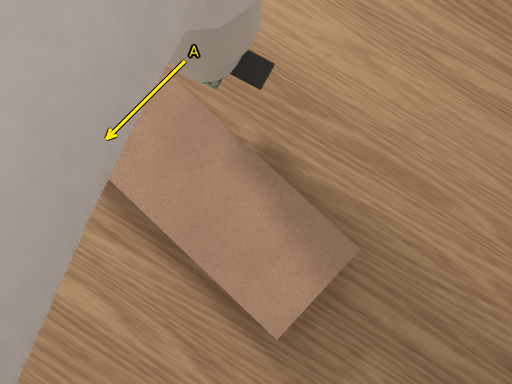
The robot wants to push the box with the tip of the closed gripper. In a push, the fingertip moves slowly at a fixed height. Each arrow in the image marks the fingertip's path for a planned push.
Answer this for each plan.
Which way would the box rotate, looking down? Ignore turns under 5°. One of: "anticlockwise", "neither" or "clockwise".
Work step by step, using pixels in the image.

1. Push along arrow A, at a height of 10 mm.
Center of mass: (212, 196)
Path: (184, 61) to (107, 138)
Looking along the push, its line passes 91 mm right of the center of mass.
Pushing on the right turns it counterclockwise.
Answer: anticlockwise
